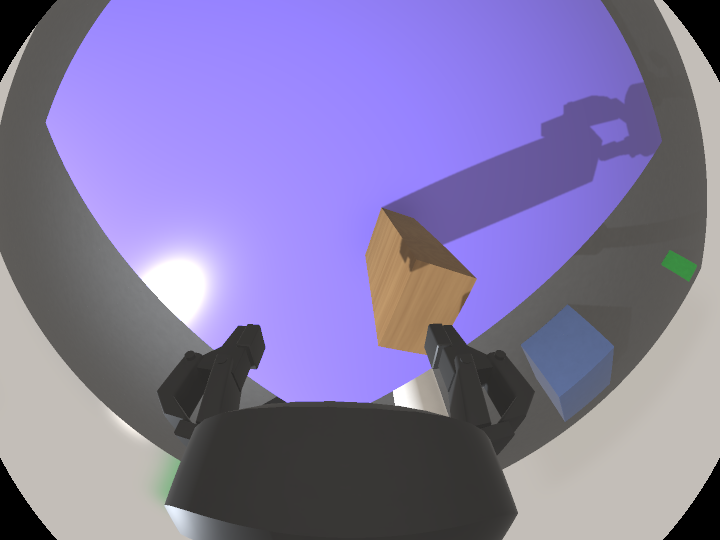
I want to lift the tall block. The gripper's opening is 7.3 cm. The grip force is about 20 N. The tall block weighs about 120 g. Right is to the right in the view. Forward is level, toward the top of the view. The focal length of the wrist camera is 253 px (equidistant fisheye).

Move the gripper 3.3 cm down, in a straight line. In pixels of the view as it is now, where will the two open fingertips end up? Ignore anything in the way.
(280, 300) and (411, 299)

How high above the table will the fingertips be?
10.5 cm

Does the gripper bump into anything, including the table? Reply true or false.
true
